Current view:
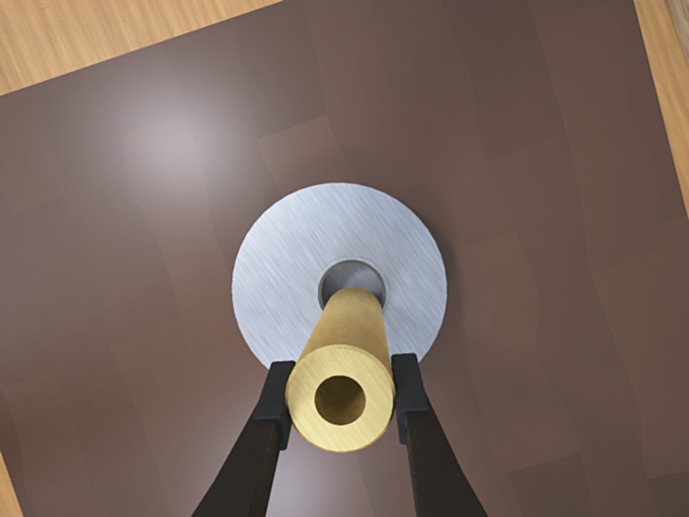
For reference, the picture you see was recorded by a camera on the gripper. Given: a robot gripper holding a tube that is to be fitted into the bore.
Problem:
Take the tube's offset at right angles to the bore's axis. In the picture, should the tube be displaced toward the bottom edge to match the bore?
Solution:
No
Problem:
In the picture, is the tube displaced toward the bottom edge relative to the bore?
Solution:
Yes
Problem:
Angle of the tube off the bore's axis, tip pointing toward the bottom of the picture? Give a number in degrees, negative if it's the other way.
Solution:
0
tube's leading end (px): [353, 315]
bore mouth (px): [351, 293]
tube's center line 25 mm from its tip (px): [351, 325]
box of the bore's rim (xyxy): [320, 263, 382, 324]
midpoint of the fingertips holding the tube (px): [344, 371]
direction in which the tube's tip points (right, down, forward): [0.05, -0.07, 1.00]
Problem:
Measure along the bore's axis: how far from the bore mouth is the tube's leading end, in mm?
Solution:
Unclear when looking along the axis: about 0 to 8 mm. A look from the side would help.
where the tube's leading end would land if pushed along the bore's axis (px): [353, 315]
